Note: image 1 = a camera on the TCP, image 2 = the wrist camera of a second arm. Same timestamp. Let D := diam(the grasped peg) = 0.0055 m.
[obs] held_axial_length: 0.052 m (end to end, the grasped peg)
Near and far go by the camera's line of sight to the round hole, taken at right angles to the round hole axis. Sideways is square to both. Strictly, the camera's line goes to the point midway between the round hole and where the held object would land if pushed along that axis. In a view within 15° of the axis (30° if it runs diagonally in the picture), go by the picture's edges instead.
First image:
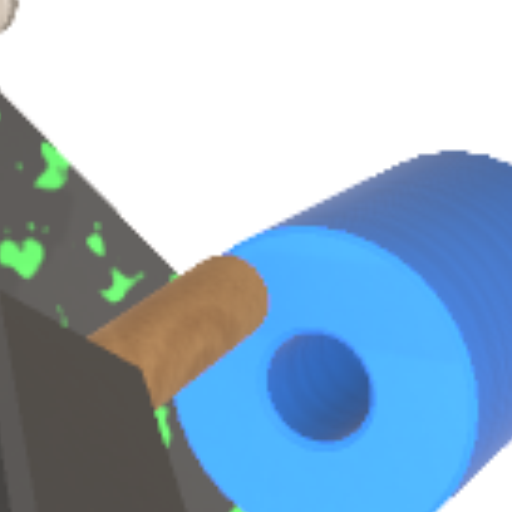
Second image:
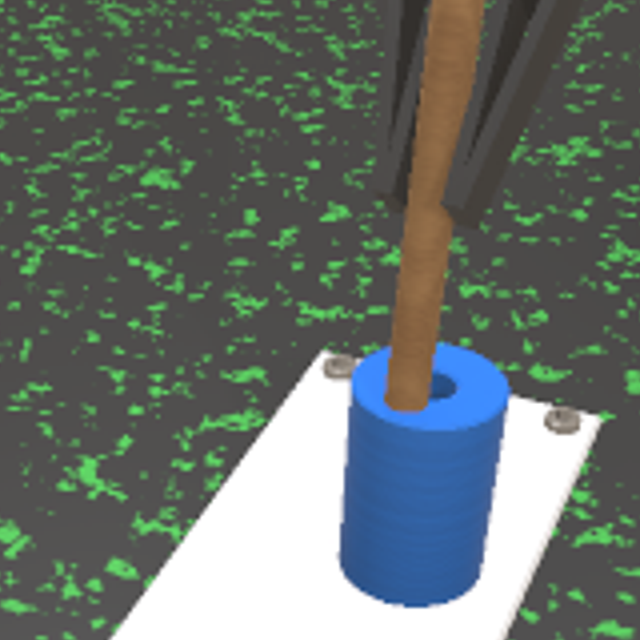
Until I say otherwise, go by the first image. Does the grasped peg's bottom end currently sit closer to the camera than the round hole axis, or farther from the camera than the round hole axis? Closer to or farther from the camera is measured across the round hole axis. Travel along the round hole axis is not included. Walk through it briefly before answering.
The first image: tip at [228, 296], round hole at [315, 389]
The second image: tip at [405, 401], round hole at [430, 382]
Let g be the gap along the axis, d the offset away from the first image's camera, and s the offset downward in the first image
s ≈ -7.7 mm
In the first image it looks 1.1 mm out along the axis: 0.46 g + 0.88 d + 0.06 s = 1.1
In the second image it looks -2.6 mm out along the axis: 0.85 g - 0.25 d + 0.46 s = -2.6
Solving: g = 1.4 mm, d = 1.0 mm
=> farther

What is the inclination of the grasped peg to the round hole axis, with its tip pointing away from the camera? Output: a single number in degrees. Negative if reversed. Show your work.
Tip at [228, 296]
10 mm back along its center line: [163, 343]
If it were straight, that would be at [156, 334]
The difference has a component of 0.7 px closer to the camera
At about 14.69 px/mm, that's 0.7 / 14.69 = 0.0 mm
Its back end leans asin(0.0 / 10) = 0° that way
=> 0
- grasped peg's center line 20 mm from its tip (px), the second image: [426, 245]
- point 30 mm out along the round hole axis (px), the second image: [457, 149]
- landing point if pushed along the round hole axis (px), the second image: [404, 411]
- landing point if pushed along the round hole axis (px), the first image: [237, 291]

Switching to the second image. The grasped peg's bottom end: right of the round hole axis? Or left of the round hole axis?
left

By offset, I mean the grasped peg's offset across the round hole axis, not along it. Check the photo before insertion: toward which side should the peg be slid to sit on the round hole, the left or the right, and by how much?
The right, 2.8 mm
